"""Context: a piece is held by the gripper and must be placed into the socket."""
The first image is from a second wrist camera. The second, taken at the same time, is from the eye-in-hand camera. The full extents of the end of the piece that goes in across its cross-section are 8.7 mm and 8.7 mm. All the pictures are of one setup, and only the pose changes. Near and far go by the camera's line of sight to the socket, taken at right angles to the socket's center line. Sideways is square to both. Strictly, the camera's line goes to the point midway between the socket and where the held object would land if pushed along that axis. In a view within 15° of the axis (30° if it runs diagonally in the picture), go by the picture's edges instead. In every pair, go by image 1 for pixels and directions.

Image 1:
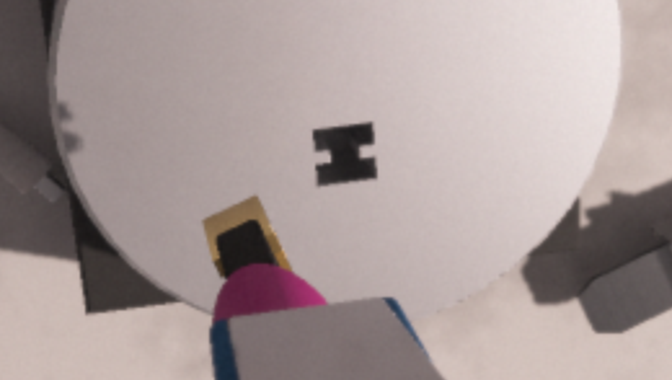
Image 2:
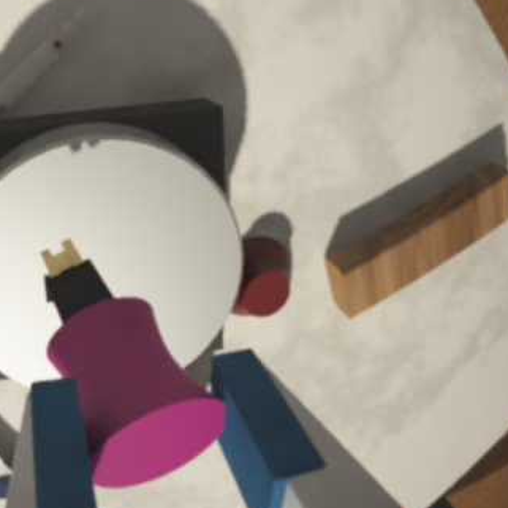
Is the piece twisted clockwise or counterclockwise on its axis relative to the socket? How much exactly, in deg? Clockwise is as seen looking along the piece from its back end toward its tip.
18° counterclockwise

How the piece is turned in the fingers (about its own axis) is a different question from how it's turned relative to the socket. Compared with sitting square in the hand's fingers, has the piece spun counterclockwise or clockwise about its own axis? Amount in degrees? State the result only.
18° counterclockwise

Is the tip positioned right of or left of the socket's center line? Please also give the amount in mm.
19.5 mm left

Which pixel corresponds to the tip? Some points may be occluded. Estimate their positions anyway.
(241, 232)

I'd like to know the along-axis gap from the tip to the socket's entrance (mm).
22.9

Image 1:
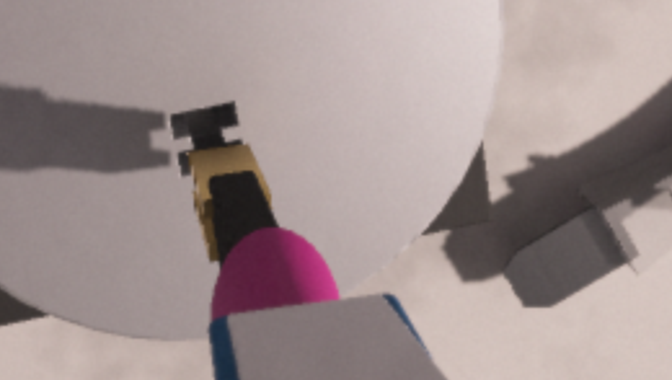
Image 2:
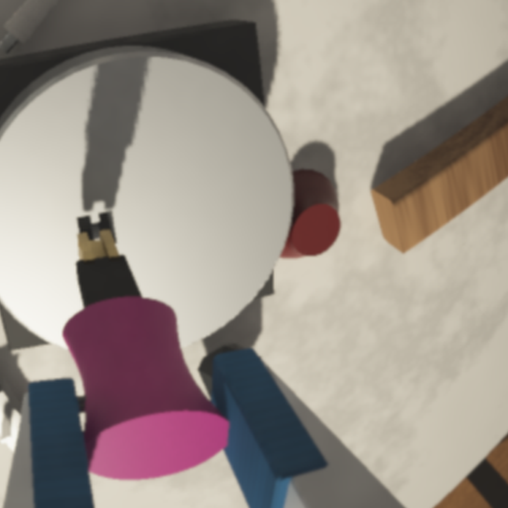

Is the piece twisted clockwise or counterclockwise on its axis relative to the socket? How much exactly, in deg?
4° clockwise

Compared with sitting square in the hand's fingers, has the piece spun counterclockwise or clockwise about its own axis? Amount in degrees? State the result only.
0°

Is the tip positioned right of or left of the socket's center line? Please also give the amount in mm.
0.1 mm right

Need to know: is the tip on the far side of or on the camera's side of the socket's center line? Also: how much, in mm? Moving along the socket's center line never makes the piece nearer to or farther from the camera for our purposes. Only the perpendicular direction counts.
2.1 mm to the far side

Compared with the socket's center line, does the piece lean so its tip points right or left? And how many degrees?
0°

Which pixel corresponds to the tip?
(220, 175)

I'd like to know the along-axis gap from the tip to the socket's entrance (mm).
9.0

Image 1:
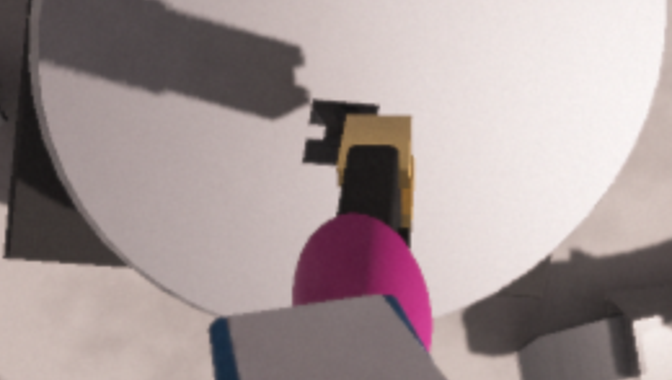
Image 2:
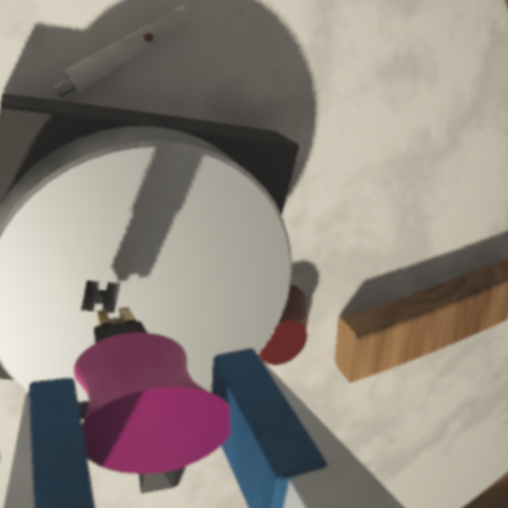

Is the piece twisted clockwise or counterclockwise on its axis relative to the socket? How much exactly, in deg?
14° counterclockwise

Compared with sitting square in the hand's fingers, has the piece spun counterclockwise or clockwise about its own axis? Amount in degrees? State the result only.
0°

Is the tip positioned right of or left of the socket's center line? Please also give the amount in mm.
2.9 mm right

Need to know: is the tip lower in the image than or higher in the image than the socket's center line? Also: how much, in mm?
2.5 mm higher

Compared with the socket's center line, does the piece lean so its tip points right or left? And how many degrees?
19° right

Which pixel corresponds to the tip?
(381, 142)

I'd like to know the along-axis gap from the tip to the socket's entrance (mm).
9.9
